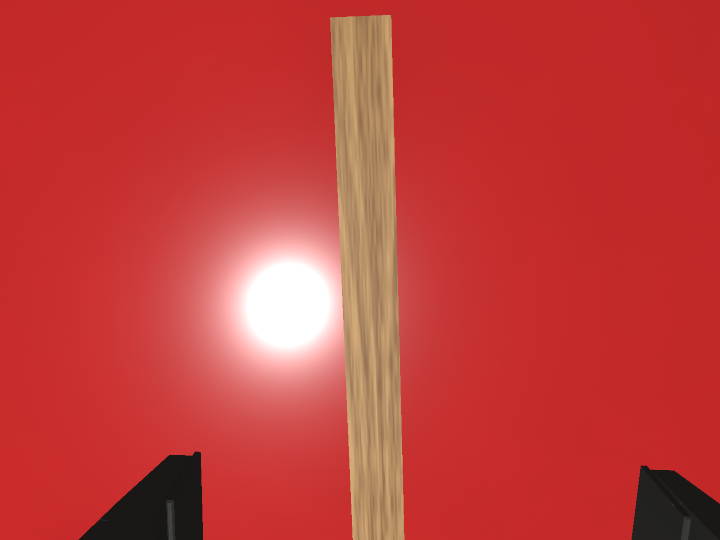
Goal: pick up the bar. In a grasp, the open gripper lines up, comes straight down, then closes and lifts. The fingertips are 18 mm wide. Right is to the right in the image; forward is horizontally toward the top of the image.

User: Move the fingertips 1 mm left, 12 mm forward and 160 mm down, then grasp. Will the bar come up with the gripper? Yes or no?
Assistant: Yes
